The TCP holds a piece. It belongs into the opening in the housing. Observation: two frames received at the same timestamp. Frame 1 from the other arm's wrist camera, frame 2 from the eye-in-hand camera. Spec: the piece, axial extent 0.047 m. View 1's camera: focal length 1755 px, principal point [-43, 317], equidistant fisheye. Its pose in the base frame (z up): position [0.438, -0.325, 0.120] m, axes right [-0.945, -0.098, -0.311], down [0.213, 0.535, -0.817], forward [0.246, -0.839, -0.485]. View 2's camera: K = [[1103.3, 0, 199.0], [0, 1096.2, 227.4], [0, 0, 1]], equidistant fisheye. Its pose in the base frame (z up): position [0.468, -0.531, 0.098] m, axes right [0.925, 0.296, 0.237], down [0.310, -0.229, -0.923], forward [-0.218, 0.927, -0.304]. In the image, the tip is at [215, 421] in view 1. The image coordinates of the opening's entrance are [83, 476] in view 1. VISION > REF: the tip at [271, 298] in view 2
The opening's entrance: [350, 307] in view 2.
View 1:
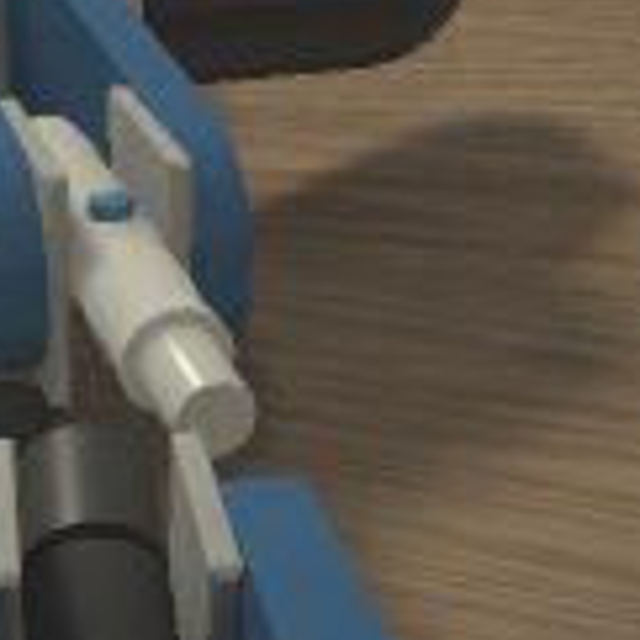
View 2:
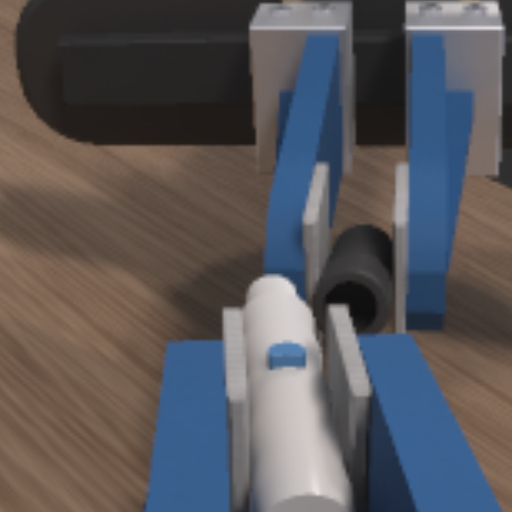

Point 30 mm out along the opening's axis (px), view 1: [58, 219]
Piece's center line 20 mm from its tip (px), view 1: [129, 287]
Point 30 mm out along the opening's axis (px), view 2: [327, 390]
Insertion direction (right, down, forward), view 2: [0.20, -0.17, 0.96]
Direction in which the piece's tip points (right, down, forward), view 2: [0.00, -0.32, 0.95]
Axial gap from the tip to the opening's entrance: 3.0 mm
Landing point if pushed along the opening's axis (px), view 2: [275, 291]
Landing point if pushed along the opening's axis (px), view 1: [221, 451]
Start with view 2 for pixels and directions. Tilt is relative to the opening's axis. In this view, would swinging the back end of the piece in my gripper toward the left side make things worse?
No
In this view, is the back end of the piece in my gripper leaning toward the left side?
No
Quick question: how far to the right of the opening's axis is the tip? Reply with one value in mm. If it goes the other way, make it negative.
-8.7
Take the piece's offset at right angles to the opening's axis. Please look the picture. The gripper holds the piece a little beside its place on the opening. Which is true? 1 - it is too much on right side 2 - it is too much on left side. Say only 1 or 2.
2
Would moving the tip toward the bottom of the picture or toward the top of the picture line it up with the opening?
Down
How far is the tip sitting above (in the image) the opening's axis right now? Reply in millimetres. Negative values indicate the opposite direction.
1.5
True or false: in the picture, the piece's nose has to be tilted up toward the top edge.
False
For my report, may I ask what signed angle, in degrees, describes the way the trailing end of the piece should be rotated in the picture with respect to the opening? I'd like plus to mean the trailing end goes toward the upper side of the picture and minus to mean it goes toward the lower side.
+8°
